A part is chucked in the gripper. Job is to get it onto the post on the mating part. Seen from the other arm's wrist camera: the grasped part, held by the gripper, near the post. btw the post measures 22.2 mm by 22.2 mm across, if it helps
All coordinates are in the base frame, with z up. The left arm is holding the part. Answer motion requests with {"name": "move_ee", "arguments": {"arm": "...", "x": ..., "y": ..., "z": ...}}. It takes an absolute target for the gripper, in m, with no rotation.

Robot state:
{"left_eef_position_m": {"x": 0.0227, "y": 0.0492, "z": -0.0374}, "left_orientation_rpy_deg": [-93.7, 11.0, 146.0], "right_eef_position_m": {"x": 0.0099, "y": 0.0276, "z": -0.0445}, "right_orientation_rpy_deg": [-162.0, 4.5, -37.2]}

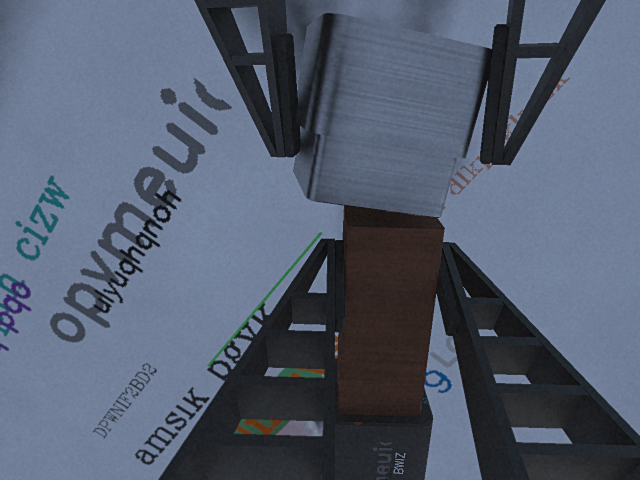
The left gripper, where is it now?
{"x": 0.0227, "y": 0.0492, "z": -0.0374}
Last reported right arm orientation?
[-162.0, 4.5, -37.2]
